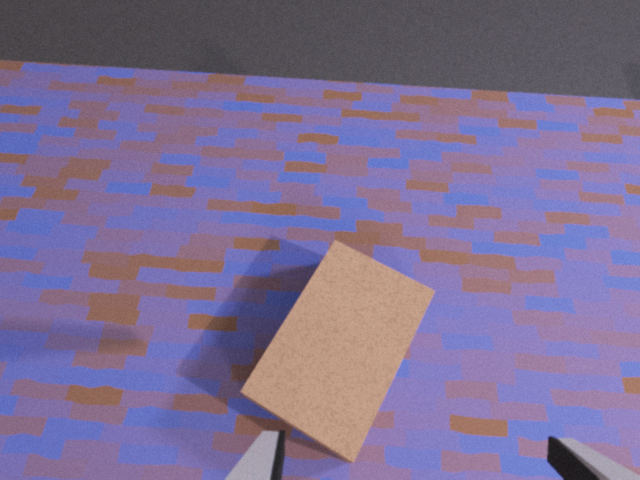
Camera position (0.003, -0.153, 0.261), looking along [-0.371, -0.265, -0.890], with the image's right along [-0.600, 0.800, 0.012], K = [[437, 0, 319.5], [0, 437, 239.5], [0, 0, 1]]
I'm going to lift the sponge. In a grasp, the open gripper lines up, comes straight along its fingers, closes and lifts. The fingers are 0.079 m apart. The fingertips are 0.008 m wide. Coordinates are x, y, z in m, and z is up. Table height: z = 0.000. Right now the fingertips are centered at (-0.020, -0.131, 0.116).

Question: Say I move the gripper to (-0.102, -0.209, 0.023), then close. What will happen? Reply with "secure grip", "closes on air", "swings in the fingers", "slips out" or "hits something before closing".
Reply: slips out

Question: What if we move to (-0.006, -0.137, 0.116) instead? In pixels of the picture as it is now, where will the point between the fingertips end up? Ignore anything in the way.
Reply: (375, 473)

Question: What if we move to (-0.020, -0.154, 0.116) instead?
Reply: (353, 397)
